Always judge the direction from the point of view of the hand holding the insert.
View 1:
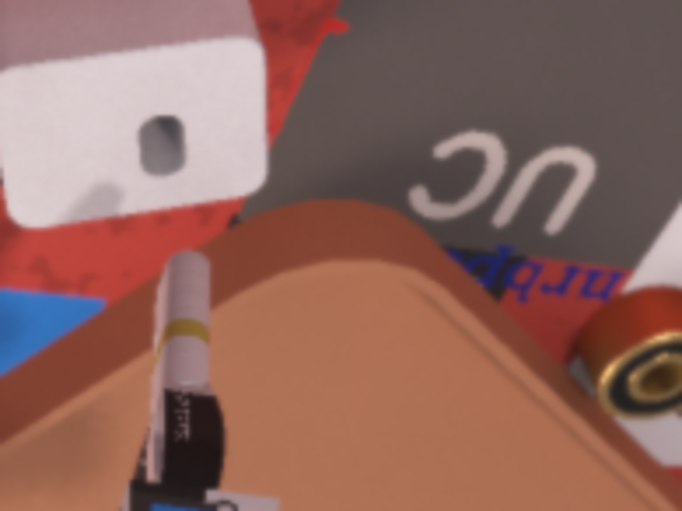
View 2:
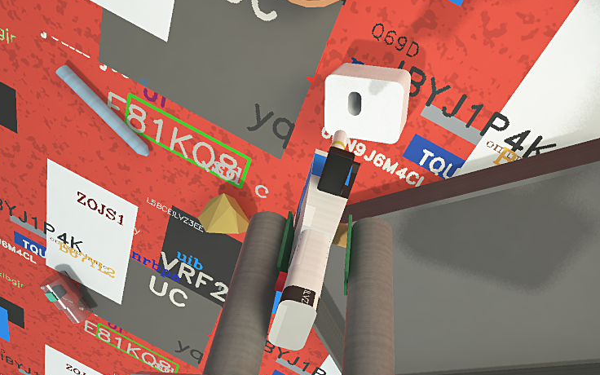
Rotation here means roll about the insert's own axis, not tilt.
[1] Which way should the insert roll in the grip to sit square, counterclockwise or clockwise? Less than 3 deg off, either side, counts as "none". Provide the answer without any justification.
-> counterclockwise
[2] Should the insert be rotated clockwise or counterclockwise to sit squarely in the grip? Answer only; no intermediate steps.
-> counterclockwise
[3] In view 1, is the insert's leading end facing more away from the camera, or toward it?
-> away
